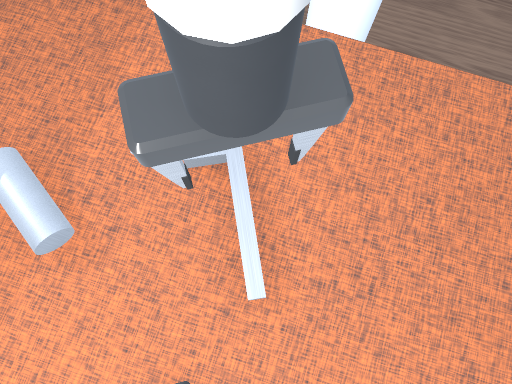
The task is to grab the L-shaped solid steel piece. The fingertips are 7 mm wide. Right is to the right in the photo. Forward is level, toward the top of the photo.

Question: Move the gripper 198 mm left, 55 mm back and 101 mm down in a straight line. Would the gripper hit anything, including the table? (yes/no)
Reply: yes
